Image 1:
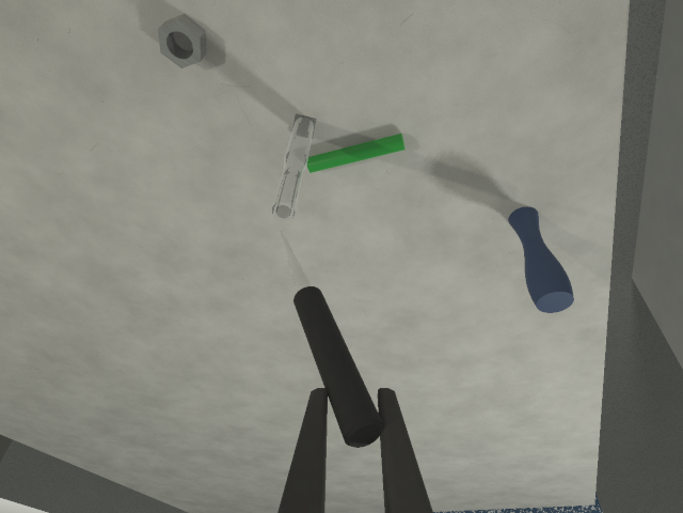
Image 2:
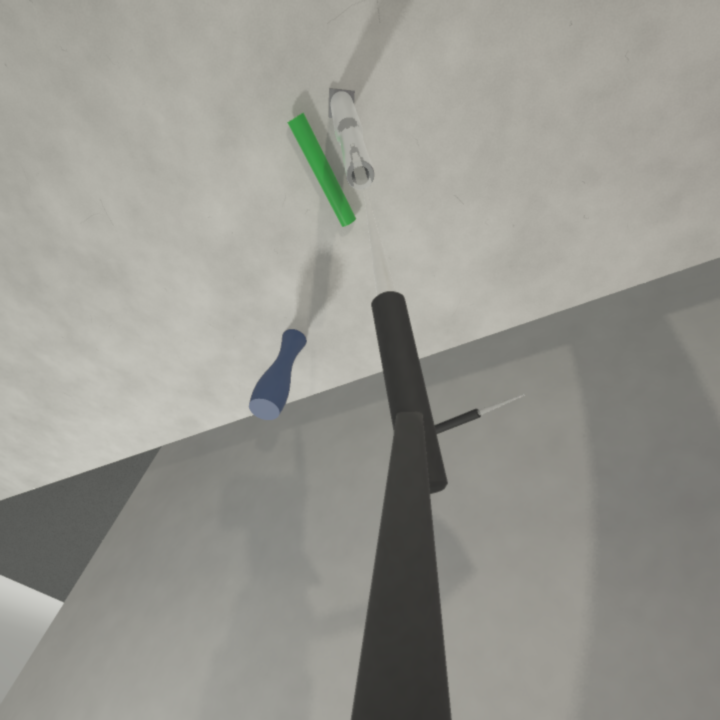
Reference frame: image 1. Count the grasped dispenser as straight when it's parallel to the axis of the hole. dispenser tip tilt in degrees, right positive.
-17
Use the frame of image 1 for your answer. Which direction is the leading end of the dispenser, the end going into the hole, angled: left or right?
left
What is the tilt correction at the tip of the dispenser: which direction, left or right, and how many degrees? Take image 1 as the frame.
Right, 17°
